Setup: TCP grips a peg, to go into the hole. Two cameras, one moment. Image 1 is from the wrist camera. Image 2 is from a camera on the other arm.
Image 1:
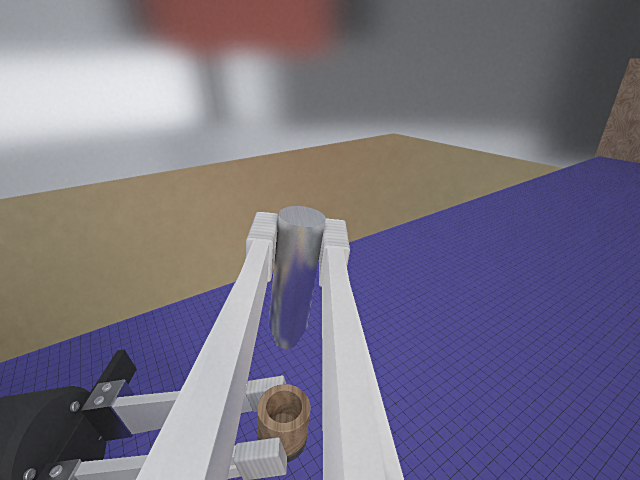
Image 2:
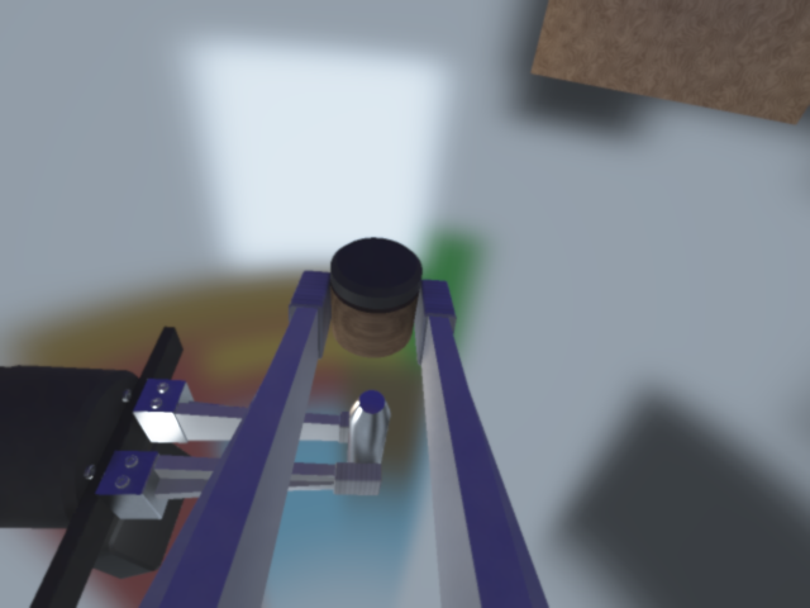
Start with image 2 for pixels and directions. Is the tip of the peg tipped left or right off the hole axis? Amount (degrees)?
right, 1 deg
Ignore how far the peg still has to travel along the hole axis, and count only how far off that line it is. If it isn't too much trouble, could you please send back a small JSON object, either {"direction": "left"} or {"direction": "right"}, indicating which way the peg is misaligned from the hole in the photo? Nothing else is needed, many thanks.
{"direction": "right"}
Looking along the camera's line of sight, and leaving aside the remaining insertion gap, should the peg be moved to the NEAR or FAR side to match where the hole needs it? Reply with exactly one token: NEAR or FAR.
FAR
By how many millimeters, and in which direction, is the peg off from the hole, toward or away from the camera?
1 mm toward the camera
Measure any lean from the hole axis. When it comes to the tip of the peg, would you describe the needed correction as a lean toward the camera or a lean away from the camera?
Away
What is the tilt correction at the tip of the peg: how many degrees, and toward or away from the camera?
3° away from the camera
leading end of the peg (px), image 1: (285, 339)
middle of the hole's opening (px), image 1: (284, 406)
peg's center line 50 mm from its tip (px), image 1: (299, 239)
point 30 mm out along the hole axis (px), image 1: (286, 362)
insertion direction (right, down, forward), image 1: [-0.09, 0.88, 0.47]
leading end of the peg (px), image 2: (371, 401)
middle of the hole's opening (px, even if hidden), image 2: (372, 326)
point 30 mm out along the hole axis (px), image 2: (368, 381)
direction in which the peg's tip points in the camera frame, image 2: [0.12, -0.67, -0.73]
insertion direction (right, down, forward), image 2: [0.10, -0.71, -0.70]
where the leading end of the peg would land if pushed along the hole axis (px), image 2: (377, 329)
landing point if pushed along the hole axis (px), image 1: (282, 402)
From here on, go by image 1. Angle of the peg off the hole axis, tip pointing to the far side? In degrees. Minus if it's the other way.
+1
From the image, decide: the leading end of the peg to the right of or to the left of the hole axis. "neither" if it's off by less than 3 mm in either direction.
neither
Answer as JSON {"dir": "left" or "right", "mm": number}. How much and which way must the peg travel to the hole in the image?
{"dir": "right", "mm": 1}
